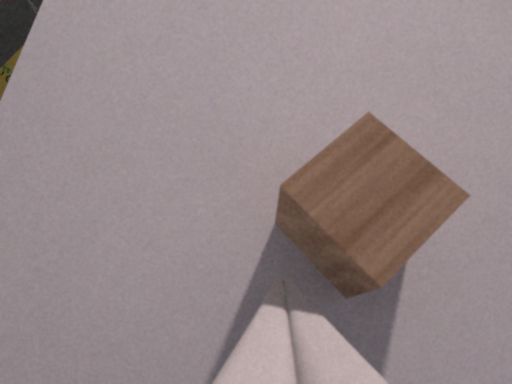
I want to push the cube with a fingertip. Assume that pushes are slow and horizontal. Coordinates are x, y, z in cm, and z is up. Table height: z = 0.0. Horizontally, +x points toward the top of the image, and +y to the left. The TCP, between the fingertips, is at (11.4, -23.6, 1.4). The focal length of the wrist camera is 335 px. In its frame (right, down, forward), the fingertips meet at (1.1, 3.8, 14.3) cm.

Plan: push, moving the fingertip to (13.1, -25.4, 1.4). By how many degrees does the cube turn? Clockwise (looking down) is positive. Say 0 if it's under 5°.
0
